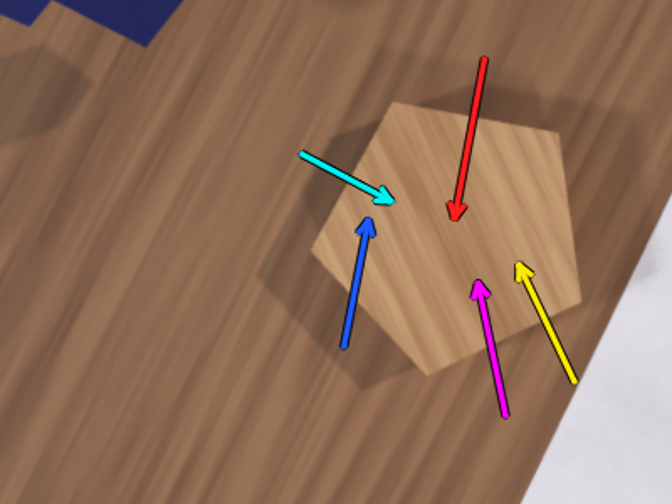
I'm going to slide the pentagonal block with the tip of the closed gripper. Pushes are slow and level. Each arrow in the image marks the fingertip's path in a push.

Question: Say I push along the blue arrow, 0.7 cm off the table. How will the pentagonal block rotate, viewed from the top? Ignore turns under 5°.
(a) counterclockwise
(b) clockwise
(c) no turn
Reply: b
